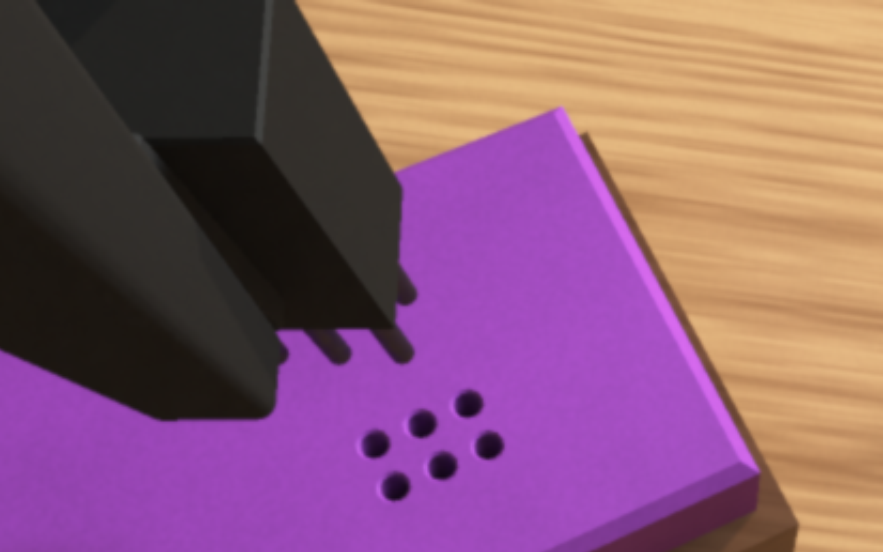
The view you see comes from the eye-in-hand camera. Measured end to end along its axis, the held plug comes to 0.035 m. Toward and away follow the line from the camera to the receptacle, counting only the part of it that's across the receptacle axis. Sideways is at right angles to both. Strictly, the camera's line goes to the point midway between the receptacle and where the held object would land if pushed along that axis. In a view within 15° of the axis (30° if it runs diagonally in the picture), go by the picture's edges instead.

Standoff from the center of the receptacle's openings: 27.4 mm
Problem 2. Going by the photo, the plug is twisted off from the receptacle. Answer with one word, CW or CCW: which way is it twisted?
CW
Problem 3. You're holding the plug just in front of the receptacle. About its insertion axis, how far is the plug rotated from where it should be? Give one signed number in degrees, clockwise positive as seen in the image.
+27°
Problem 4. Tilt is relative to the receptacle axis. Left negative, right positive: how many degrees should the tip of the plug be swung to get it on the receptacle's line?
-5°
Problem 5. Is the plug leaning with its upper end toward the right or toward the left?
Its upper end is leaning toward the left.
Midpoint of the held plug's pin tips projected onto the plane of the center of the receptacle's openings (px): (415, 453)
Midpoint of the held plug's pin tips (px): (341, 324)
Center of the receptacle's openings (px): (430, 445)
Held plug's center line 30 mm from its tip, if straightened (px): (204, 84)
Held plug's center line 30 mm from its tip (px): (162, 104)
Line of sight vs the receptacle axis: 25°
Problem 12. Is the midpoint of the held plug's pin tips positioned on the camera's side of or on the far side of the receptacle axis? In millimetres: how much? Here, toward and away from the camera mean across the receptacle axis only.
0.0 mm
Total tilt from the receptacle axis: 5°
